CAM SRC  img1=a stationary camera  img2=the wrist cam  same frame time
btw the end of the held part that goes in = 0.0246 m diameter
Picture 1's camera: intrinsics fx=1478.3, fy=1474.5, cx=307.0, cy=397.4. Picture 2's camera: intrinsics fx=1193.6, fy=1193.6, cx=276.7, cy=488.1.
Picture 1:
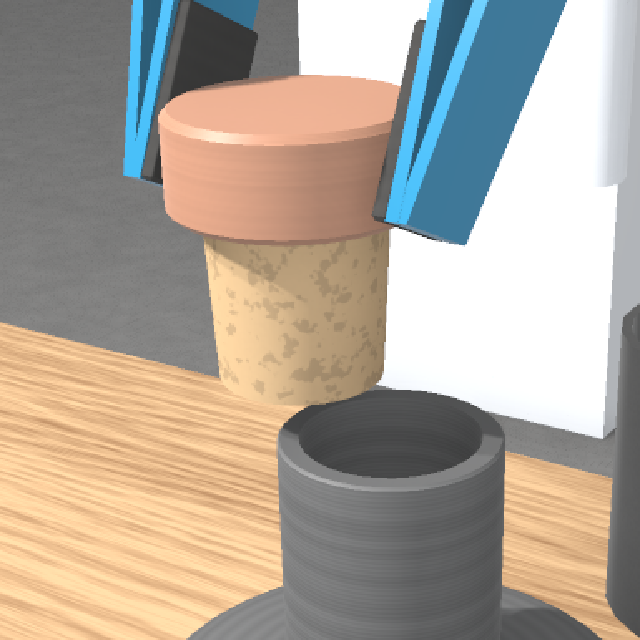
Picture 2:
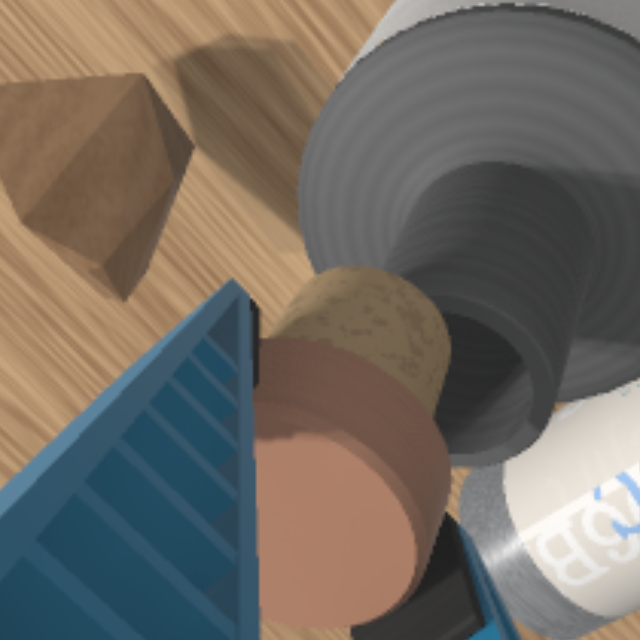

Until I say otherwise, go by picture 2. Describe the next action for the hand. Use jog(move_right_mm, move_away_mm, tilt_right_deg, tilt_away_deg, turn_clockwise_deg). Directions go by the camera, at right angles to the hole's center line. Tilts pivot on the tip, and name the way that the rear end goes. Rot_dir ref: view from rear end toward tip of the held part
jog(12.3, 7.3, 0, 0, 0)
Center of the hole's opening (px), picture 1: [390, 435]
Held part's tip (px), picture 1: [302, 371]
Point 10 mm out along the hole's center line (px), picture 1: [389, 367]
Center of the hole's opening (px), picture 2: [444, 386]
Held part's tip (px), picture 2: [367, 339]
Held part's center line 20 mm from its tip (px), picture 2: [322, 432]
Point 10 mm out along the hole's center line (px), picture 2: [427, 429]
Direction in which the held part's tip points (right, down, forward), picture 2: [0.33, -0.65, 0.69]
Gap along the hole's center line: 6 mm
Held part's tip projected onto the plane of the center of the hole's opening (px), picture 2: [380, 313]
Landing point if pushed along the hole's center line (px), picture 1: [303, 412]
